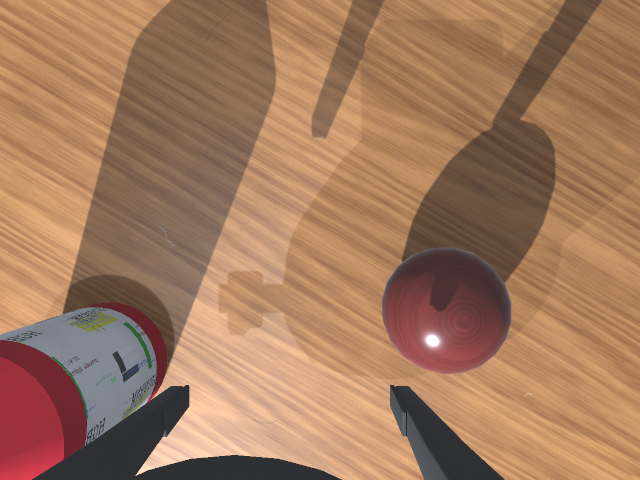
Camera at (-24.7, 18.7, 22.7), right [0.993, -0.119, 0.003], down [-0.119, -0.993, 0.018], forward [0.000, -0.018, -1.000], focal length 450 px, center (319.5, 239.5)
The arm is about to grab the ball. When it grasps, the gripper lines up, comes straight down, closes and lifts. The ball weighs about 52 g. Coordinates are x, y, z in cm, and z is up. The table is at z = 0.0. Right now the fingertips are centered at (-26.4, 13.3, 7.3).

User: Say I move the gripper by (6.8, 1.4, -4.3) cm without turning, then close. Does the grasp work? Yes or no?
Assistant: Yes

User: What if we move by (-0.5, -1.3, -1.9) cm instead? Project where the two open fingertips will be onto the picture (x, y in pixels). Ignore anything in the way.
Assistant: (194, 411) and (372, 411)

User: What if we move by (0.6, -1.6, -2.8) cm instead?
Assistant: (229, 407) and (398, 407)

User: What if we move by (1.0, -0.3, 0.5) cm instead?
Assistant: (214, 406) and (421, 406)
